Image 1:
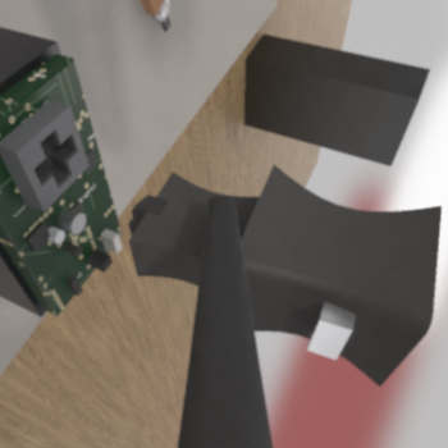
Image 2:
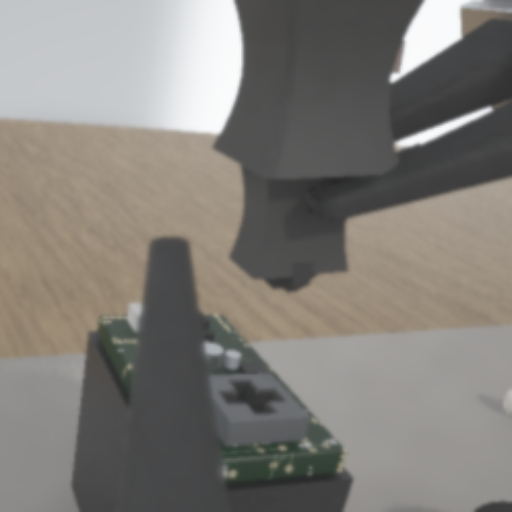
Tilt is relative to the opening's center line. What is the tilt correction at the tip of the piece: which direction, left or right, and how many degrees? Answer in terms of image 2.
Left, 5°
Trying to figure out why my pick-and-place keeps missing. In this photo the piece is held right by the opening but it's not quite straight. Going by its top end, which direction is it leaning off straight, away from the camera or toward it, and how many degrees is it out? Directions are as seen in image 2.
Toward the camera, 2°
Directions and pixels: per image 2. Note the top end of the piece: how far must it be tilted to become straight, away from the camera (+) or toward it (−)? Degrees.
2°
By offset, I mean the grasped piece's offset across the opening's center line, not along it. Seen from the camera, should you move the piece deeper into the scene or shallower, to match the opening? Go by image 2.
Shallower
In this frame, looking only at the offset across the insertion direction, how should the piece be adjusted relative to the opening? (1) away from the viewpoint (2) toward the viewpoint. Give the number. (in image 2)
2
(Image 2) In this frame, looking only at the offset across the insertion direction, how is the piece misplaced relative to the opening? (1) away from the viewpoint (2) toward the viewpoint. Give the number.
1
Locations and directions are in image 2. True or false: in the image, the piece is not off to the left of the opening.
True
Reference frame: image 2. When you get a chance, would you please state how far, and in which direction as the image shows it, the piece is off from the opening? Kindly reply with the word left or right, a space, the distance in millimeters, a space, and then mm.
right 1.7 mm
